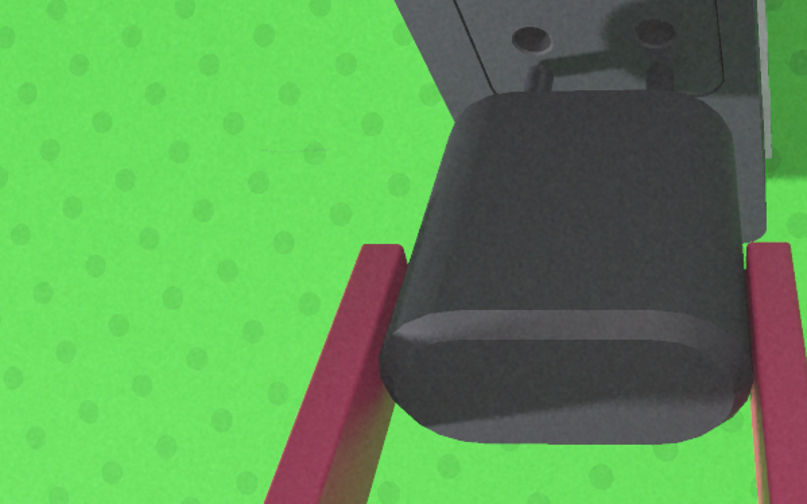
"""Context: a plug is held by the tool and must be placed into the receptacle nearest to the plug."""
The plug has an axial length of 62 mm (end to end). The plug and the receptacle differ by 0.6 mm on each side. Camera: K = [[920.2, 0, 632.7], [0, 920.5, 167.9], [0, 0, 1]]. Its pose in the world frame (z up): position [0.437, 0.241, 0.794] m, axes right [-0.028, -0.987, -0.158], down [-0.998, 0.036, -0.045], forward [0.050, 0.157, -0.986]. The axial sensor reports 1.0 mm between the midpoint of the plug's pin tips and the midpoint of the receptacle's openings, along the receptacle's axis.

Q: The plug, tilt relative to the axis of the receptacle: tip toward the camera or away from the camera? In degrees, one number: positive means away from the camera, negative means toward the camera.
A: 16
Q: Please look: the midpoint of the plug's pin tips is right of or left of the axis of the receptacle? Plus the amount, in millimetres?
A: 1.7 mm right
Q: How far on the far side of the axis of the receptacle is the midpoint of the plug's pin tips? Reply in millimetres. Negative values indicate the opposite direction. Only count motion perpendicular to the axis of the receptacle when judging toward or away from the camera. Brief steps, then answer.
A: Tip at (600, 73), receptacle at (593, 37)
Gap along the axis ≈ 1.0 mm
Pushed straight in, it lands at (600, 69)
Its miss has a component of 30.2 px away from the camera
Scale that way ≈ 4.3 px/mm
Offset = 30.2 / 4.3 = 7.0 mm
=> 7.0
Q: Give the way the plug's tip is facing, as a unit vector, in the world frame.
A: [0.66, 0.07, -0.75]
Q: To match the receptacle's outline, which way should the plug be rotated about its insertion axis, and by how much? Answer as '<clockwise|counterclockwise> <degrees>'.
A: counterclockwise 6
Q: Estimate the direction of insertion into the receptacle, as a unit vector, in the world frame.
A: [0.84, 0.00, -0.53]
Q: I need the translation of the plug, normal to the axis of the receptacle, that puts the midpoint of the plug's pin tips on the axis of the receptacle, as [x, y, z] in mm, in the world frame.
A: [3.9, -0.1, 6.1]
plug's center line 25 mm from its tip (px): (588, 173)
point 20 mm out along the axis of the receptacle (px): (580, 143)
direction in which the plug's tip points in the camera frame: [0.03, -0.63, 0.78]
